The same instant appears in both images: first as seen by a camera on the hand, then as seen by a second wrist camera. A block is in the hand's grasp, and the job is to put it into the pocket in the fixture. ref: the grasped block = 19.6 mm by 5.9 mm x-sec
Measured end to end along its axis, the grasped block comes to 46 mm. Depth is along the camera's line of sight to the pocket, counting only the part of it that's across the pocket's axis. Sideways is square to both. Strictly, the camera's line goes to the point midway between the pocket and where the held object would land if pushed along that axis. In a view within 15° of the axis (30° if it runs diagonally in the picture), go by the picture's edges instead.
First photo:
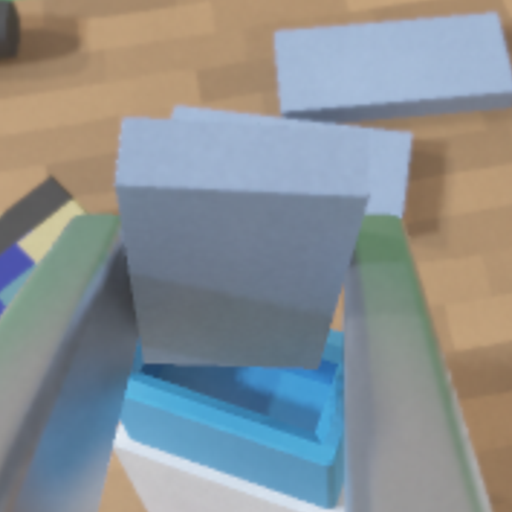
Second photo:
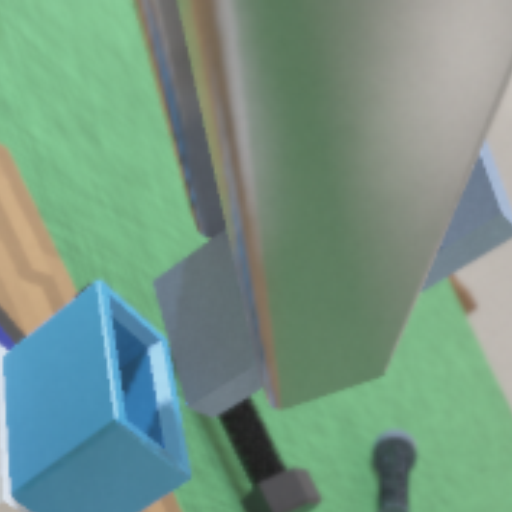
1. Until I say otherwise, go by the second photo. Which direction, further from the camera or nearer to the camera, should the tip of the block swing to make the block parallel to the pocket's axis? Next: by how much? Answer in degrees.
Nearer, 7°
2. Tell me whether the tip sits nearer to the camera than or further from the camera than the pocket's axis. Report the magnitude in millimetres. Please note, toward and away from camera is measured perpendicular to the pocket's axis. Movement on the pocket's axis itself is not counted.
0 mm
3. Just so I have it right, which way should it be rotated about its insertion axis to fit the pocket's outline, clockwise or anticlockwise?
Clockwise
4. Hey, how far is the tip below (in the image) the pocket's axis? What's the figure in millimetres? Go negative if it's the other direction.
0
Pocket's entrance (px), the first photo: (238, 363)
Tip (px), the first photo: (233, 340)
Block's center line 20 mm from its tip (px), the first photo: (237, 277)
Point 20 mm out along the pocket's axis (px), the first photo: (224, 293)
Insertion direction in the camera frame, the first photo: [0.00, 0.59, 0.81]
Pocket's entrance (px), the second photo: (145, 377)
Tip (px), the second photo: (182, 349)
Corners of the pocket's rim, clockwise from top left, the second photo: (116, 306), (156, 341), (174, 450), (132, 417)
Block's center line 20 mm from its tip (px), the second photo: (300, 272)
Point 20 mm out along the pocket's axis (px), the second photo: (259, 293)
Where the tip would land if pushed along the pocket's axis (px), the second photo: (145, 376)
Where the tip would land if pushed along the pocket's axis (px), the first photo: (237, 362)
